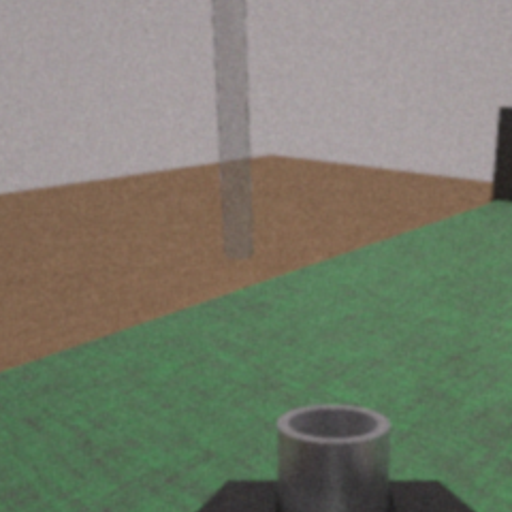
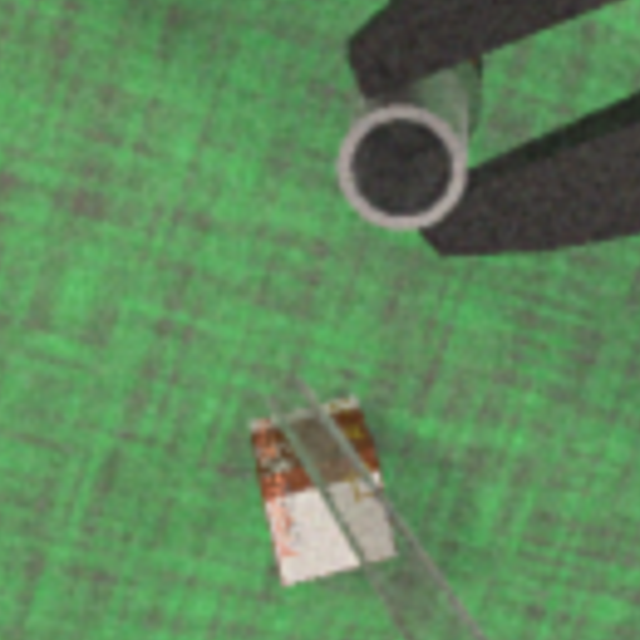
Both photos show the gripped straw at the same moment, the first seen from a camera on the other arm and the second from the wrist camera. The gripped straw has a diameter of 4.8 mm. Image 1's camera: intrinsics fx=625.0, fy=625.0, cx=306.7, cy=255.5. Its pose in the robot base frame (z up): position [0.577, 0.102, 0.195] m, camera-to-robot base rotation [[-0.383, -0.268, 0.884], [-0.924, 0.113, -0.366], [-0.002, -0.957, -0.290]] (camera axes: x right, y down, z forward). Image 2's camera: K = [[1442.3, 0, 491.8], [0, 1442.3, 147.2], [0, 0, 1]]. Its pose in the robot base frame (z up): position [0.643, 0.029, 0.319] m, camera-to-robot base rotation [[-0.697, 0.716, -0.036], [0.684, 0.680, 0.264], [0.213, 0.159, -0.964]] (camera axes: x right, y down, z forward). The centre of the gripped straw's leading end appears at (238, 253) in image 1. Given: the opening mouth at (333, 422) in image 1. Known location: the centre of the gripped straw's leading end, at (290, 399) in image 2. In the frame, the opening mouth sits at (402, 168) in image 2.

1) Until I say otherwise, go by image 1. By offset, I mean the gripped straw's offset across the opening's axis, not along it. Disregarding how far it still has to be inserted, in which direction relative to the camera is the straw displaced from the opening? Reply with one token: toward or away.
away
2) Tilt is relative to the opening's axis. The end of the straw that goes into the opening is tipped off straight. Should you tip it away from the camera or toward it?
toward
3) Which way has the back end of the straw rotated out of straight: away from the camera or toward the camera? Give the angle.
Toward the camera, 19°
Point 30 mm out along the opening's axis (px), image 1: (333, 204)
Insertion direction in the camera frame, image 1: [0.00, 1.00, 0.07]
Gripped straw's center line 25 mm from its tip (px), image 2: (337, 473)
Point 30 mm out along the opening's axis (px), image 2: (385, 245)
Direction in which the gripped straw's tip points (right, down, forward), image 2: [-0.31, -0.11, 0.95]
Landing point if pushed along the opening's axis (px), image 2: (314, 325)
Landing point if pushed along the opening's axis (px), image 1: (240, 386)
